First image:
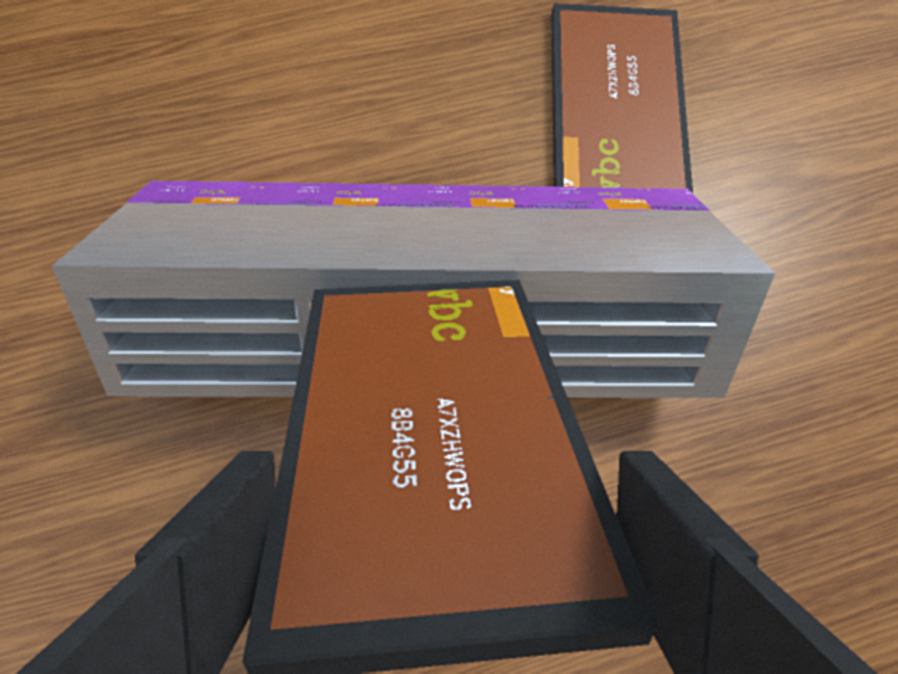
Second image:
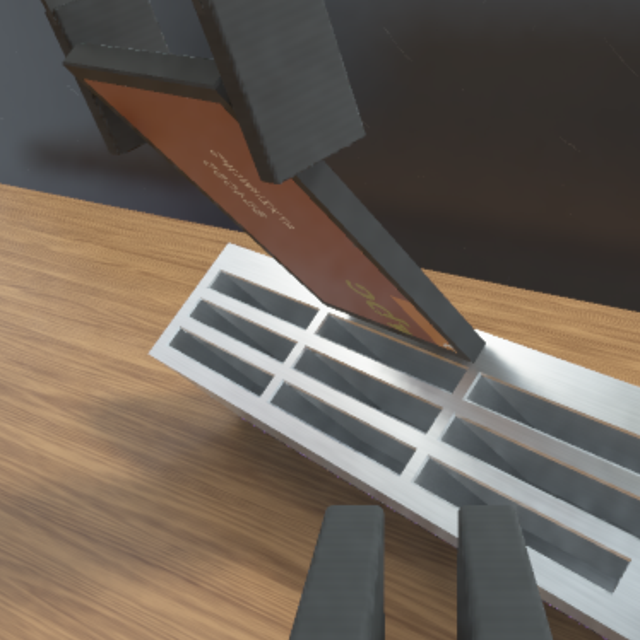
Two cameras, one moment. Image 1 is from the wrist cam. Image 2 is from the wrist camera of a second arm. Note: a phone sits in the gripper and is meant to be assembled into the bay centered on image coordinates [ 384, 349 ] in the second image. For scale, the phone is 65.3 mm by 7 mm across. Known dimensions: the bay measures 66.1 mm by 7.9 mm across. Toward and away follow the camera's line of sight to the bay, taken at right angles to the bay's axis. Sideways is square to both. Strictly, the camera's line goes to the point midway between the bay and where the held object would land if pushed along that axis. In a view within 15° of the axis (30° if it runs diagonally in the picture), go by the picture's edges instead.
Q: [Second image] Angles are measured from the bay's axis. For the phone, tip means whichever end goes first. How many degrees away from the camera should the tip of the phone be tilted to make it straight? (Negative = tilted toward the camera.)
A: -4.1°

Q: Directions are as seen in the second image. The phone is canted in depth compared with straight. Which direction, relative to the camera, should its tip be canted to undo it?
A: Toward the camera

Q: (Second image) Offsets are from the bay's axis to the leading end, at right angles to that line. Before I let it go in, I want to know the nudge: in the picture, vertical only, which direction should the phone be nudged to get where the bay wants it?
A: Down

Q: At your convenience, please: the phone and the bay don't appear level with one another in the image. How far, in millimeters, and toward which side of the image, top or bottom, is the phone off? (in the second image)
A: Toward the top, 9 mm
